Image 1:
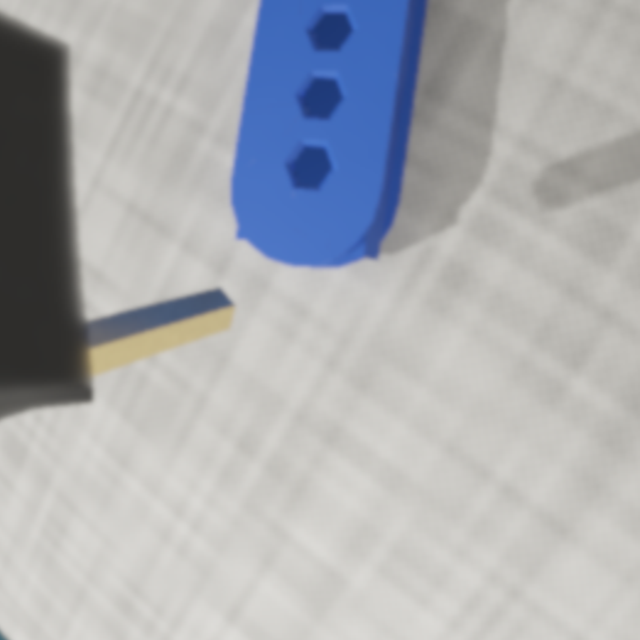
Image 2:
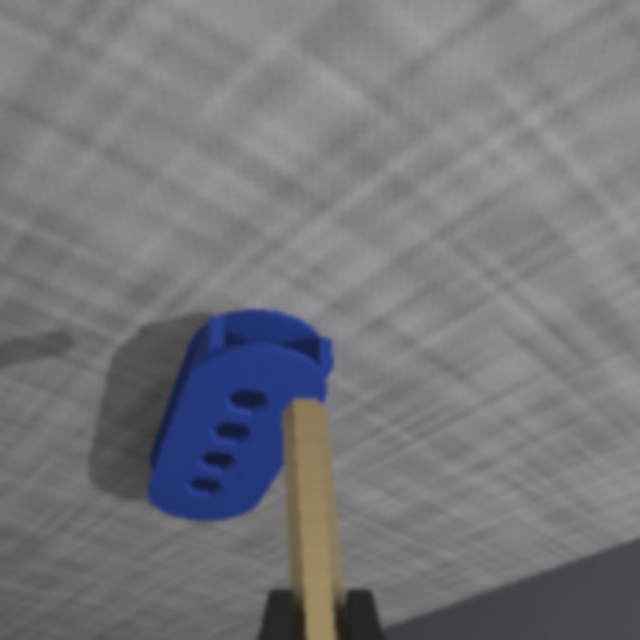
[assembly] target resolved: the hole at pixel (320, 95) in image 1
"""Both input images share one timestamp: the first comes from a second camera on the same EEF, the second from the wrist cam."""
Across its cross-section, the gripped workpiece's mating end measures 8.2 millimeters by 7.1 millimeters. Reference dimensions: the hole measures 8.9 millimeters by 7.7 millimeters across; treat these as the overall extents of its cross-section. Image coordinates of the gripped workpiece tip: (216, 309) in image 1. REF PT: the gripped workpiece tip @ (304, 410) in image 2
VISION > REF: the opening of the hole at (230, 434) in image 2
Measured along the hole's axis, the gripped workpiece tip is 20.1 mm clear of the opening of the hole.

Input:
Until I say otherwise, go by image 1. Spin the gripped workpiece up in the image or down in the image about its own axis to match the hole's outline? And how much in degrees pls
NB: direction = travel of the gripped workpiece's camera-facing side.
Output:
20 degrees down

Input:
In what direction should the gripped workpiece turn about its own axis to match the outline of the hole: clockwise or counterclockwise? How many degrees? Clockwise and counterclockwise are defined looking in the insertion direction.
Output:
20 degrees clockwise

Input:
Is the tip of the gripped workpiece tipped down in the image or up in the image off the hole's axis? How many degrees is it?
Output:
8 degrees up

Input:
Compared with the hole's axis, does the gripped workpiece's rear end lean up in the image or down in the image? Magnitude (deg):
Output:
8 degrees down

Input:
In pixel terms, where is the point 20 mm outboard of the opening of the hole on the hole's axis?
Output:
(269, 65)

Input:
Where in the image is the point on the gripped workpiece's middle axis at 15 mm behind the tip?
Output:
(163, 325)

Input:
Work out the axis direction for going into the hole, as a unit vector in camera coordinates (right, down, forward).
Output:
[0.44, -0.07, 0.90]

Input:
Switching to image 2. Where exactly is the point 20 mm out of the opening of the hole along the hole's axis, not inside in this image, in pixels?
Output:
(229, 508)

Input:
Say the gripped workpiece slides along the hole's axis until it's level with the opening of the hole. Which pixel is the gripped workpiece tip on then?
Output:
(301, 328)

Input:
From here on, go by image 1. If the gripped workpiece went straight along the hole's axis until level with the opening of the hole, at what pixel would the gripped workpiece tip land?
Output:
(274, 308)
